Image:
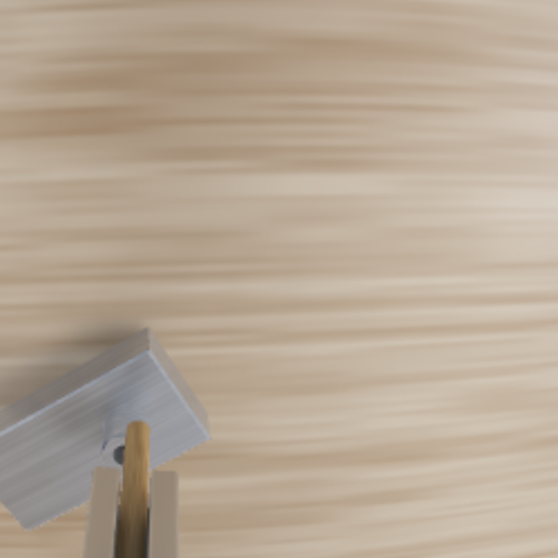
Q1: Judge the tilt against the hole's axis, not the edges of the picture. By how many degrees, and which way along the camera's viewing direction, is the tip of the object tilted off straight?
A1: 5° toward the camera
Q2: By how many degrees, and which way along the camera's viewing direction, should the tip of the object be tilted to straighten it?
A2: 5° away from the camera
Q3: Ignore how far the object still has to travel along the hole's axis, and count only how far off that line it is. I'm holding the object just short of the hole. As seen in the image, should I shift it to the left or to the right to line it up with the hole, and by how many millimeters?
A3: To the left, 2.7 mm
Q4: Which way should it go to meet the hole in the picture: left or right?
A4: Left
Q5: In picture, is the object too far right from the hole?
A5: Yes
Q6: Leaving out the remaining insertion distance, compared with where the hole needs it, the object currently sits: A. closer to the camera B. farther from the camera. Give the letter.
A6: A
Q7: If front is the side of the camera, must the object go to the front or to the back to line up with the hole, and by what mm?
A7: To the back, 6.7 mm.
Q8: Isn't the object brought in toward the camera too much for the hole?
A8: Yes
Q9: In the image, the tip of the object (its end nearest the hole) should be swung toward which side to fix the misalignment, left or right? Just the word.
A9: left
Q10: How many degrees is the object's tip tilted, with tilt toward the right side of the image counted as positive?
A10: 2°
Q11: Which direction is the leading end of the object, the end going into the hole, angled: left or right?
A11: right
